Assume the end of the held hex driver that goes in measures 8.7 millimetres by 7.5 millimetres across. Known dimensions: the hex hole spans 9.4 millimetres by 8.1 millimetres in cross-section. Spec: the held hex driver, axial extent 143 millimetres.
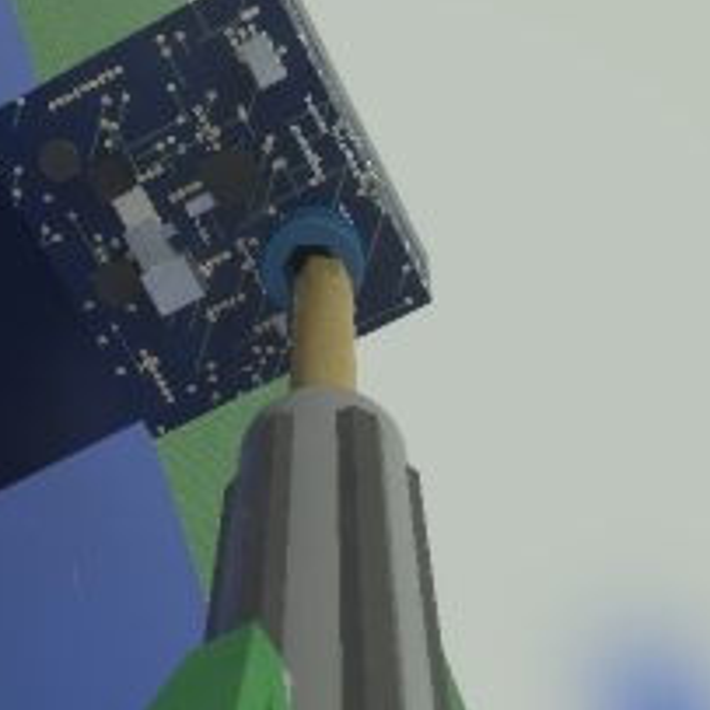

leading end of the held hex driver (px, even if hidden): (323, 280)
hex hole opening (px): (310, 271)
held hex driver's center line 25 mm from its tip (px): (323, 335)
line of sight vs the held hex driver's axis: 18 degrees
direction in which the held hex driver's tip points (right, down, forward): [0.00, -0.44, 0.90]

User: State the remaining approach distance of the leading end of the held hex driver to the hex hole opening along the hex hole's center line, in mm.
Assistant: Hard to tell from nearly end-on: about 0 to 7 mm. A look from the side would help.
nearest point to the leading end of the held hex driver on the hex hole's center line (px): (310, 272)
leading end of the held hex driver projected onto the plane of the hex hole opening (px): (323, 279)

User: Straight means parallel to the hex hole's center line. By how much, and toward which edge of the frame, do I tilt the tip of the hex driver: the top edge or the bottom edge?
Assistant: 5° toward the bottom edge

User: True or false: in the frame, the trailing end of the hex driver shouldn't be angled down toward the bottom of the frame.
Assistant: True

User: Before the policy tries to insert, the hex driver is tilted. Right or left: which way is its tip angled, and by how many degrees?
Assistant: Left, 2 degrees

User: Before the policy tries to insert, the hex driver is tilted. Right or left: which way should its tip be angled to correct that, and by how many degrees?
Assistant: Right, 2 degrees

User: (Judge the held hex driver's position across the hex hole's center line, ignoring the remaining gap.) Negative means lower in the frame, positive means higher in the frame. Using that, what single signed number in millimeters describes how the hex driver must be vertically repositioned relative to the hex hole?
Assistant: +1.2 mm

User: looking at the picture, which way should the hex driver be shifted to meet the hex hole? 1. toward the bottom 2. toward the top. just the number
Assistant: 2
